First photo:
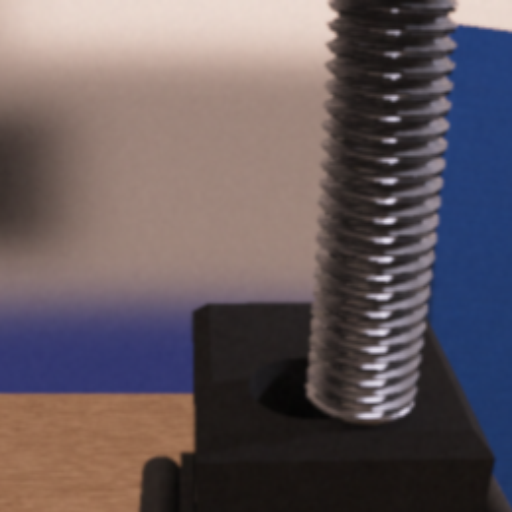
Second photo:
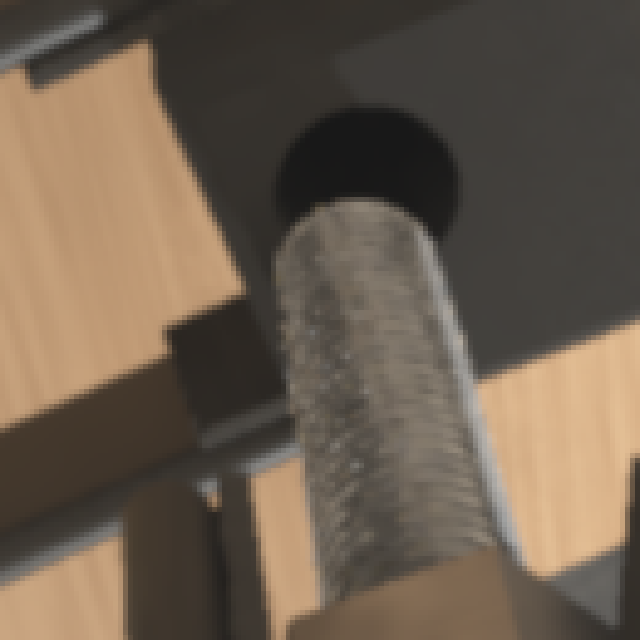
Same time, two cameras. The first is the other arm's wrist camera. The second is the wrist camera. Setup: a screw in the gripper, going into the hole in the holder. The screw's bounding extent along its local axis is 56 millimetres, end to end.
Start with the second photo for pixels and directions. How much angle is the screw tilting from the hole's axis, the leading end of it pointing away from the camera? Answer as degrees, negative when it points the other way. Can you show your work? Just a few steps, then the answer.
Leading end at (356, 273)
30 mm back along its center line: (411, 530)
If it were straight, that would be at (421, 522)
The difference has a component of 5.1 px farther from the camera
At about 17.78 px/mm, that's 5.1 / 17.78 = 0.3 mm
Its tail end leans asin(0.3 / 30) = 1° that way, so its leading end points closer to the camera
Answer: -1
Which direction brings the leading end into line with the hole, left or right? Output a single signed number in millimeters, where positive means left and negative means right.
-1.9
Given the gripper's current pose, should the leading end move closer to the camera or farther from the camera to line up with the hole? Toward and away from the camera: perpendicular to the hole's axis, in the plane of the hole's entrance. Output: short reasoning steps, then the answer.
The second photo: leading end at (356, 273), hole at (367, 193)
The first photo: leading end at (360, 396), hole at (309, 387)
Let g be the gap along the axis, d the offset away from the second photo's camera, and s the offset to the right in the second photo
s ≈ -1.9 mm
In the second photo it looks 4.3 mm out along the axis: 0.39 g + 0.92 d + 0.02 s = 4.3
In the first photo it looks -0.5 mm out along the axis: 0.86 g + 0.02 d + 0.5 s = -0.5
Solving: g = 0.4 mm, d = 4.5 mm
Answer: Closer
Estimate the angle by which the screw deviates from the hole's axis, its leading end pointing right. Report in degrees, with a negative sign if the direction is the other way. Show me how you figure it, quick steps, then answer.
Leading end at (356, 273)
30 mm back along its center line: (411, 530)
If it were straight, that would be at (421, 522)
The difference has a component of 11.6 px left
At about 20.65 px/mm, that's 11.6 / 20.65 = 0.6 mm
Its tail end leans asin(0.6 / 30) = 1° that way, so its leading end points right
Answer: 1
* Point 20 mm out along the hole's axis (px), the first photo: (320, 175)
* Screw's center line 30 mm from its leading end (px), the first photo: (390, 59)
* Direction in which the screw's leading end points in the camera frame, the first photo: [0.01, 0.80, 0.60]
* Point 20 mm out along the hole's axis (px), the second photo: (410, 338)
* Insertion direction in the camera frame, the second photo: [-0.02, -0.50, 0.86]
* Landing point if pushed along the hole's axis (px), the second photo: (355, 270)
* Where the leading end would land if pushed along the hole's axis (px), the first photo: (360, 400)
